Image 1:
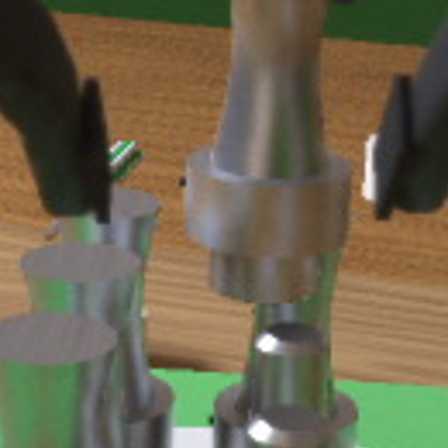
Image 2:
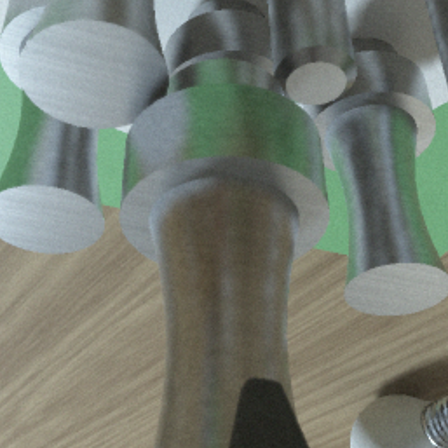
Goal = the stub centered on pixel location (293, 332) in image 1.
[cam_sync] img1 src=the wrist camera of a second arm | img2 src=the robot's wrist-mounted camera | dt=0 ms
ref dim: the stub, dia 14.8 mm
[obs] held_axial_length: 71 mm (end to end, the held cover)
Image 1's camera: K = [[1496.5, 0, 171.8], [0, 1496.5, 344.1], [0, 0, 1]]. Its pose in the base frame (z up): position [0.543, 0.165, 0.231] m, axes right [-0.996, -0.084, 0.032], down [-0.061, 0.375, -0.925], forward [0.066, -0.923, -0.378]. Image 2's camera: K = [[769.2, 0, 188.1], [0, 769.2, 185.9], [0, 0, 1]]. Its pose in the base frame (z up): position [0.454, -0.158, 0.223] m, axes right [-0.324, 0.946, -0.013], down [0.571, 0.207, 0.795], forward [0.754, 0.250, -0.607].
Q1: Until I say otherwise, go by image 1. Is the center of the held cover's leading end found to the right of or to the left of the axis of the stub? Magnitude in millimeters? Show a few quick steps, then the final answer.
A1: Leading end at (262, 285), stub at (293, 332)
Gap along the axis ≈ 3.7 mm
Pushed straight on, it lands at (261, 302)
Its miss has a component of 33.9 px to the left
Scale that way ≈ 5.05 px/mm
Offset = 33.9 / 5.05 = 6.7 mm
=> 6.7 mm left

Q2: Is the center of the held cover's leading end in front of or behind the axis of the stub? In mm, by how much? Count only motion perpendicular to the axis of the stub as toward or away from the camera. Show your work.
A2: Image 1: leading end at (262, 285), stub at (293, 332)
Image 2: leading end at (221, 103), stub at (316, 84)
Let g be the gap along the axis, d the offset away from image 1's camera, and s the offset to the right in image 1
s ≈ -6.7 mm
In image 1 it looks 9.0 mm out along the axis: 0.93 g + 0.37 d = 9.0
In image 2 it looks -16.7 mm across the axis (right is positive): -0.85 d + 0.52 s = -16.7
Solving: g = 3.5 mm, d = 15.5 mm
=> 15.5 mm behind

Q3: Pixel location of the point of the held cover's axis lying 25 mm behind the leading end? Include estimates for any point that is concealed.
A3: (269, 165)

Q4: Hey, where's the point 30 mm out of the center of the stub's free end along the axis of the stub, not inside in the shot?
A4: (303, 182)

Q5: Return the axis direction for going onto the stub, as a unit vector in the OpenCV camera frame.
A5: [-0.03, 0.93, 0.38]

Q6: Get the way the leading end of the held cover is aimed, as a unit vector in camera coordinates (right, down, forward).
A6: [-0.03, 0.93, 0.38]

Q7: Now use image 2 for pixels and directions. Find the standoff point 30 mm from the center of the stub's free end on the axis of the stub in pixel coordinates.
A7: (332, 222)

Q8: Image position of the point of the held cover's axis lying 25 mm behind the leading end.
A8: (223, 219)

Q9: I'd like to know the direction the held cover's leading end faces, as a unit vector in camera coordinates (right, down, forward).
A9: [0.01, -0.79, 0.61]

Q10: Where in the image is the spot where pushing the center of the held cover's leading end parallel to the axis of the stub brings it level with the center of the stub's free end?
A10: (221, 88)
